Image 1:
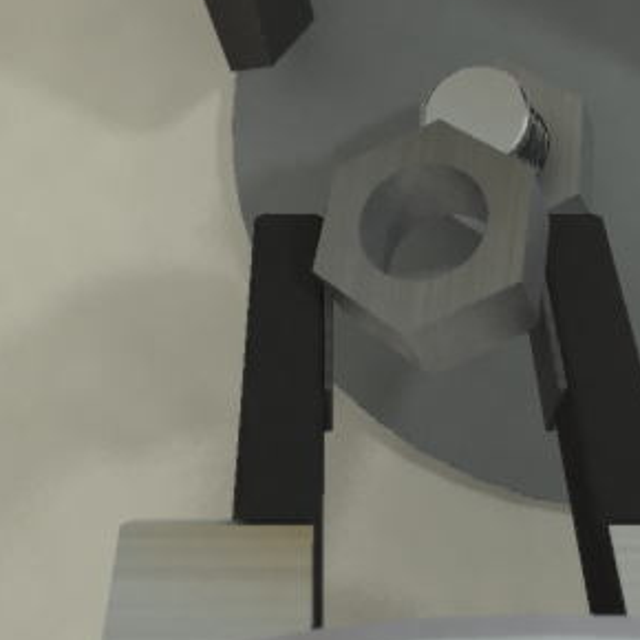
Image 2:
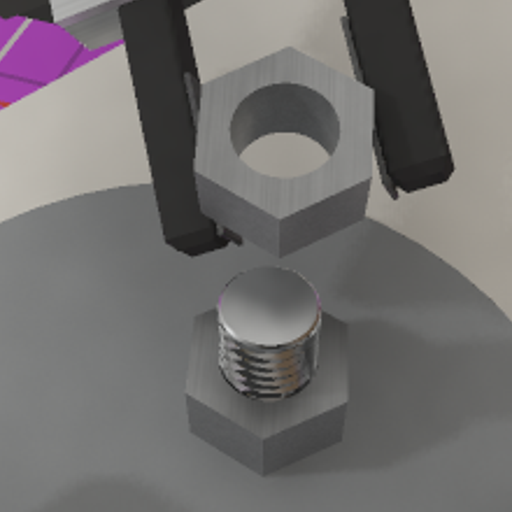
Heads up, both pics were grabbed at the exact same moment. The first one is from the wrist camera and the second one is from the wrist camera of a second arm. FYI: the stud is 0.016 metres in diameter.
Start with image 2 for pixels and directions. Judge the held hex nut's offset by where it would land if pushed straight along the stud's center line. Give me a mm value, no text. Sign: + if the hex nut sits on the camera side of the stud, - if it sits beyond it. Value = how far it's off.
-22.9
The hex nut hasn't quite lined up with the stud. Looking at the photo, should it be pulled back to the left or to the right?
It should be pulled back to the left.
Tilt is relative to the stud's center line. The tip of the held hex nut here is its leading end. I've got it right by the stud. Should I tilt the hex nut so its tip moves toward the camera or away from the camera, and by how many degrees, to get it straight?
Tip toward the camera, 14°
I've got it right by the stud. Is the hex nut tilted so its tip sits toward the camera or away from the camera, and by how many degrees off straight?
Tip away from the camera, 14°
